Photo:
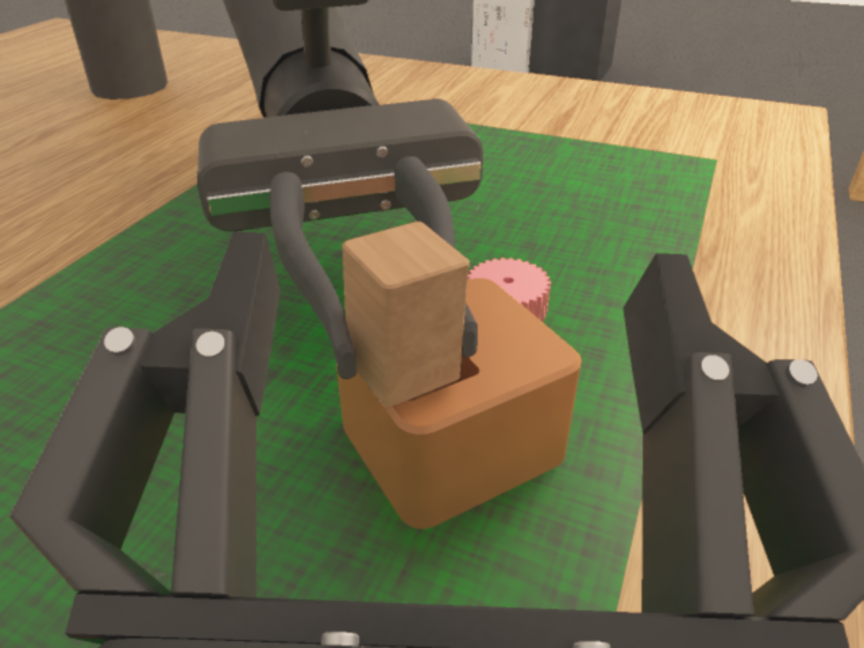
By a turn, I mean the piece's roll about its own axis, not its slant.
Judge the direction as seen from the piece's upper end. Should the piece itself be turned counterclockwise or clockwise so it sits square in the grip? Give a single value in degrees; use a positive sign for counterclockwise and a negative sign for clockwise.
-18
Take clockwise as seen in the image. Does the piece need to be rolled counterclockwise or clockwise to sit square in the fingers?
Clockwise
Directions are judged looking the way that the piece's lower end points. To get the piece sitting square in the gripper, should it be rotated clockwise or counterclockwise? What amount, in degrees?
18° clockwise
